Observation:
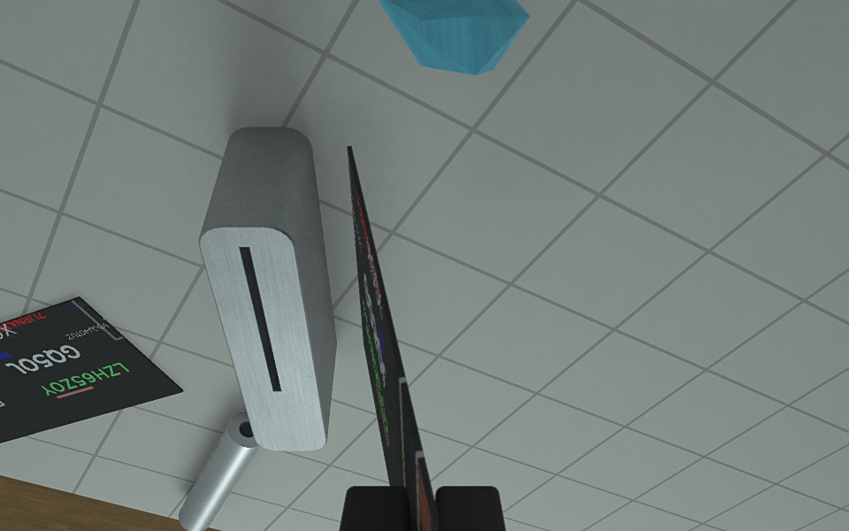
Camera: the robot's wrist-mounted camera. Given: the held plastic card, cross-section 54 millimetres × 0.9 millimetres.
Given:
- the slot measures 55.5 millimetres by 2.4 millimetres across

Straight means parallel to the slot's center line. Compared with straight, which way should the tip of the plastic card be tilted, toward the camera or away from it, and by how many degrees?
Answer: Toward the camera, 9°
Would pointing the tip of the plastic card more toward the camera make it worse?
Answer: No
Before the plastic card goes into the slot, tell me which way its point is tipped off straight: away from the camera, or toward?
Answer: Away
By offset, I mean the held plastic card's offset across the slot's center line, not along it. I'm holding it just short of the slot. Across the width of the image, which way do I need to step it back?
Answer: To the left.
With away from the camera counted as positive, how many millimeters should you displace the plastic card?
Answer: 34.5 mm
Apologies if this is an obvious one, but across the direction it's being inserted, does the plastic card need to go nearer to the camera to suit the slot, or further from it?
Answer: further
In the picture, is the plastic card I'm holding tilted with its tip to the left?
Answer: Yes
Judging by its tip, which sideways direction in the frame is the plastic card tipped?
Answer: Left
